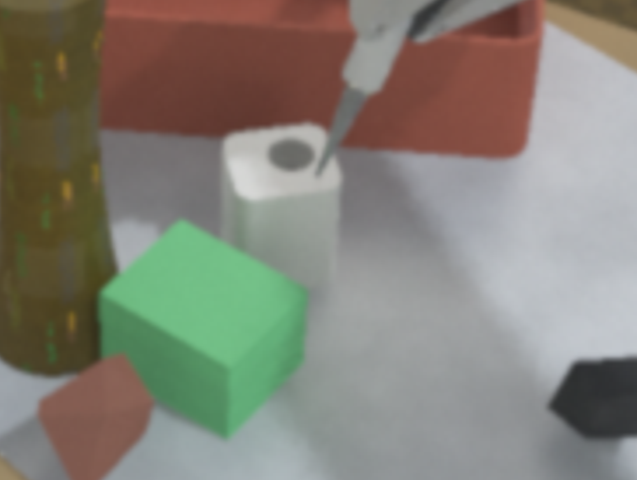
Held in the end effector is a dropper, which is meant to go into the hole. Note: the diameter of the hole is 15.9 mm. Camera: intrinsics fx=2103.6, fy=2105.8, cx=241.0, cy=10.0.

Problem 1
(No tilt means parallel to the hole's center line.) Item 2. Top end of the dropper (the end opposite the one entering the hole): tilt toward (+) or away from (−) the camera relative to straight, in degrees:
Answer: -13°
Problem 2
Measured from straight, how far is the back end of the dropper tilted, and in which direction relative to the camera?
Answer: 13°, away from the camera
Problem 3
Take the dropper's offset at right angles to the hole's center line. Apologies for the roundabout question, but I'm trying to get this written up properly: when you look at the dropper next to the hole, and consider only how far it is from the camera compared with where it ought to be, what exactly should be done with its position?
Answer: Move it farther from the camera
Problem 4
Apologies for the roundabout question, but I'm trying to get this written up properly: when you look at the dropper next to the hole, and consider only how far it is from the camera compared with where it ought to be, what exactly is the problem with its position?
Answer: It's too close to the camera
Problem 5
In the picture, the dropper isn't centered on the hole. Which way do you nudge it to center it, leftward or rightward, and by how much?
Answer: Leftward, 8.9 mm
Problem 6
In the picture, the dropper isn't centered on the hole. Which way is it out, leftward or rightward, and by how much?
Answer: Rightward, 8.9 mm
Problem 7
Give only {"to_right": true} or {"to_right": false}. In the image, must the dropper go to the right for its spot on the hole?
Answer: {"to_right": false}
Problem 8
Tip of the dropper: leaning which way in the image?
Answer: Left
